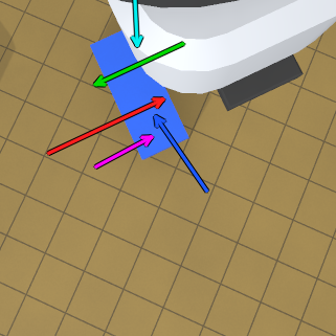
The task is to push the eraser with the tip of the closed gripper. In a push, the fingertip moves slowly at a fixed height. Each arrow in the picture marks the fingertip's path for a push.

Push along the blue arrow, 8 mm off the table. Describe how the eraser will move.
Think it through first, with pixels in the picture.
The push goes from (206, 190) to (155, 116).
In the picture, it goes mostly up.
The center of mass is at (139, 92).
The push's line passes through the center of mass.
Pushing up, through the center of mass, slides it with almost no turn.
Answer: It slides along with almost no turn.
